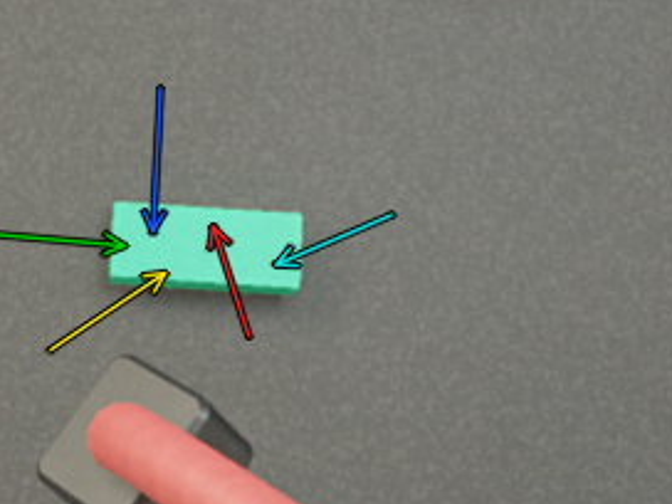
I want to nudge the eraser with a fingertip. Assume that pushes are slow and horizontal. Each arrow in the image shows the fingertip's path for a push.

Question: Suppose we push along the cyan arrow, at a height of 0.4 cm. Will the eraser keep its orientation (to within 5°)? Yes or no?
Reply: No
